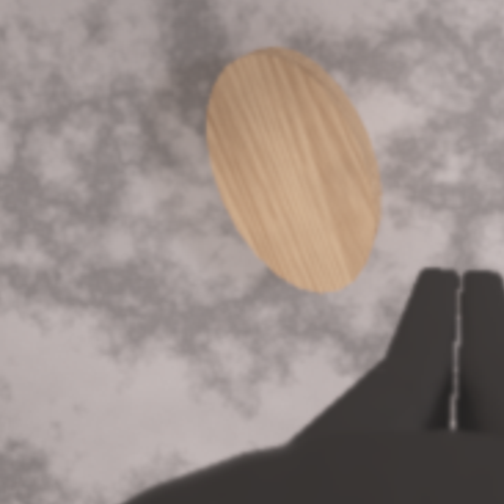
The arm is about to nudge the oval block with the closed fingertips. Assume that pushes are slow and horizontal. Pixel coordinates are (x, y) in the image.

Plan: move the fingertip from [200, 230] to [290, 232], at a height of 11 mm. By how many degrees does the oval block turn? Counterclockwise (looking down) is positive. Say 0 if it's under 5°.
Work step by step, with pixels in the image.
In the image, it goes mostly right.
The center of mass is at [298, 167].
The push's line passes below the center of mass.
Pushing right, below the center of mass, turns it counterclockwise.
Answer: 28
